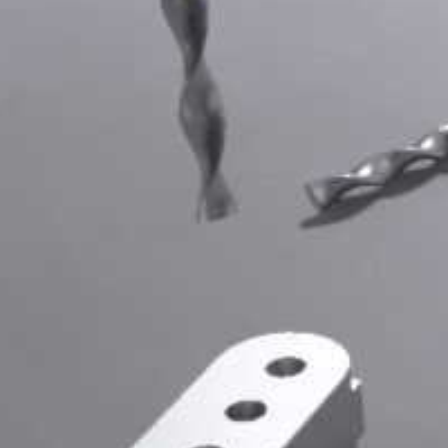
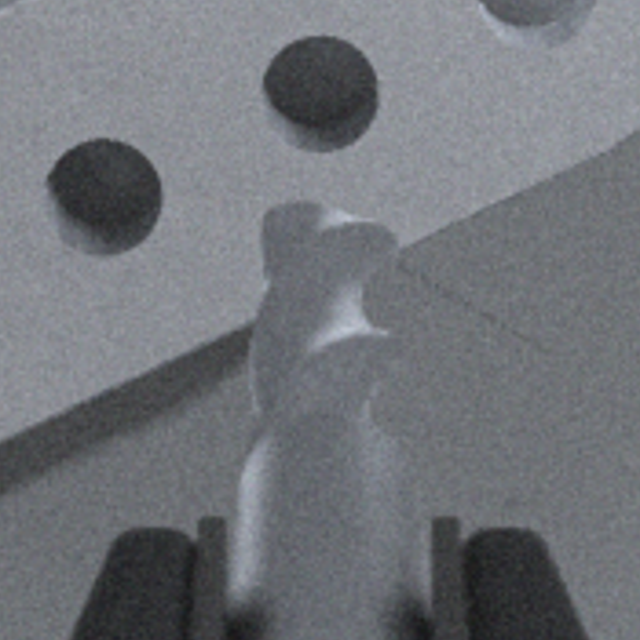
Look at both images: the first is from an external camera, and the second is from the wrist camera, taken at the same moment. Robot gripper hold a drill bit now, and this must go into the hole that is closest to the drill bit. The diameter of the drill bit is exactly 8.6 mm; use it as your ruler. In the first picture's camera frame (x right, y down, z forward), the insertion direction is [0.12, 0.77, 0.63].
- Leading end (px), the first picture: (217, 215)
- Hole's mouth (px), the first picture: (246, 410)
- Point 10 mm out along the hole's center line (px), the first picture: (240, 368)
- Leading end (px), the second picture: (329, 239)
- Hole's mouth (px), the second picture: (320, 94)
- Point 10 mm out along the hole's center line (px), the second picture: (321, 128)
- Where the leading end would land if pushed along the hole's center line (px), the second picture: (320, 74)
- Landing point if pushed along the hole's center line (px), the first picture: (241, 408)
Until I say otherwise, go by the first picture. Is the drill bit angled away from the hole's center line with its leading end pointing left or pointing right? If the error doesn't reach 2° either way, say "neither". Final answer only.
neither
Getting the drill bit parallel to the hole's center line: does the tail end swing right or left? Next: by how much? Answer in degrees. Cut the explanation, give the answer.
Right, 1°
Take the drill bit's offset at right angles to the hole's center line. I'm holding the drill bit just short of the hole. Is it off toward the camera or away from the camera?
It's off away from the camera.
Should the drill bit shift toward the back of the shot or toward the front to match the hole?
Toward the front
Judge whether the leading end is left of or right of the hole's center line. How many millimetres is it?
Left, 1 mm
